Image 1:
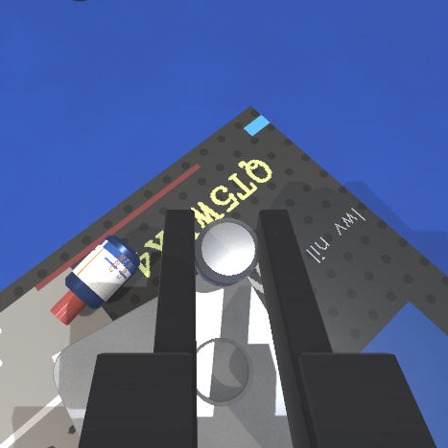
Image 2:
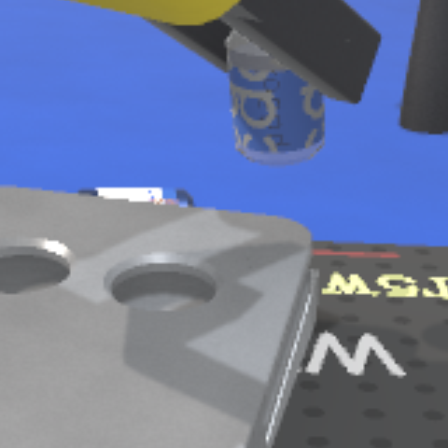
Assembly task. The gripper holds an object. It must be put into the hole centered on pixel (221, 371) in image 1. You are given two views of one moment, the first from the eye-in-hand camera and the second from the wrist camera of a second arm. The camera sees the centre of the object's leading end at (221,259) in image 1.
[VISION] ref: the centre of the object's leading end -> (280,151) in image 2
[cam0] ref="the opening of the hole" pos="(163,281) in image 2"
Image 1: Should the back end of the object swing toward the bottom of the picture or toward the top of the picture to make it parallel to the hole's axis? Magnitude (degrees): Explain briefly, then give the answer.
Leading end at (221,259)
20 mm back along its center line: (226,251)
If it were straight, that would be at (230,248)
The difference has a component of 3.4 px toward the bottom of the picture
At about 3.06 px/mm, that's 3.4 / 3.06 = 1.1 mm
Its back end leans asin(1.1 / 20) = 3° that way, so its leading end points toward the top of the picture
=> 3° up

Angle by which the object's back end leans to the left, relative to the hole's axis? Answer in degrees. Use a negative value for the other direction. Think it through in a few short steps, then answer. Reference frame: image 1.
Leading end at (221,259)
20 mm back along its center line: (226,251)
If it were straight, that would be at (230,248)
The difference has a component of 4.0 px to the left
At about 3.11 px/mm, that's 4.0 / 3.11 = 1.3 mm
Its back end leans asin(1.3 / 20) = 4° that way, so its leading end points to the right
=> 4

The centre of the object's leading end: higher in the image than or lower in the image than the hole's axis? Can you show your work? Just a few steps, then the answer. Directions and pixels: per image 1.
Leading end at (221,259), hole at (221,371)
Gap along the axis ≈ 15.6 mm
Pushed straight in, it lands at (215,267)
Its miss has a component of 104.2 px toward the top of the picture
Scale that way ≈ 2.55 px/mm
Offset = 104.2 / 2.55 = 40.9 mm
=> higher

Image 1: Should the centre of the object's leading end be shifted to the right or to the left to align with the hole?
right
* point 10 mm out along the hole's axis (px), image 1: (225,374)
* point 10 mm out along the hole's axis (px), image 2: (161,236)
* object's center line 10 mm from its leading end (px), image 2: (277,106)
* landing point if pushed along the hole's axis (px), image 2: (279,217)
